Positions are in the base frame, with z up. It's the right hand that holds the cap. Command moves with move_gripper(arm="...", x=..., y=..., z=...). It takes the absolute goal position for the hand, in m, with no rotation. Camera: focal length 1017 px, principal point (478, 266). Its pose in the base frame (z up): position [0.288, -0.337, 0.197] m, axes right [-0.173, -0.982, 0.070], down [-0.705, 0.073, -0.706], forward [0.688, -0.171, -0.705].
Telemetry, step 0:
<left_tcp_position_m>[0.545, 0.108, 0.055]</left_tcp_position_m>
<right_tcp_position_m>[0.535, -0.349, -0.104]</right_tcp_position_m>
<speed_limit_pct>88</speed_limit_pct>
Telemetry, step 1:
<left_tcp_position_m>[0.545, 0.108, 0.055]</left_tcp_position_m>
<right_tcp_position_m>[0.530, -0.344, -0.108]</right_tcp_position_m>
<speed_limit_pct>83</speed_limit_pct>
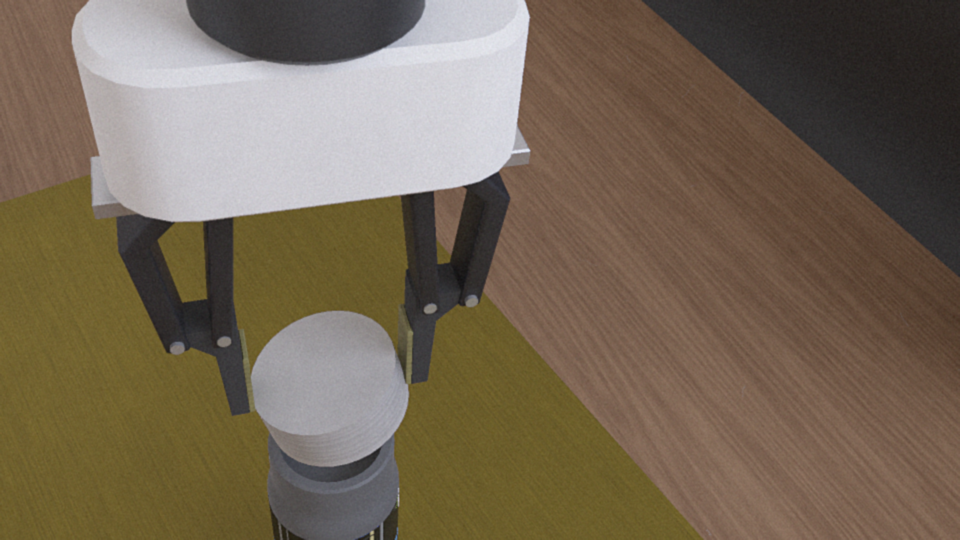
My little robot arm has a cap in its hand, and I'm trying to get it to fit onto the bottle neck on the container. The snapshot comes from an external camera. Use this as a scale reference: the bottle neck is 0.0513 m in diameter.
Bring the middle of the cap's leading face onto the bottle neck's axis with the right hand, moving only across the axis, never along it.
move_gripper(arm="right", x=0.534, y=-0.341, z=-0.108)

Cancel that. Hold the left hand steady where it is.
move_gripper(arm="left", x=0.545, y=0.108, z=0.055)
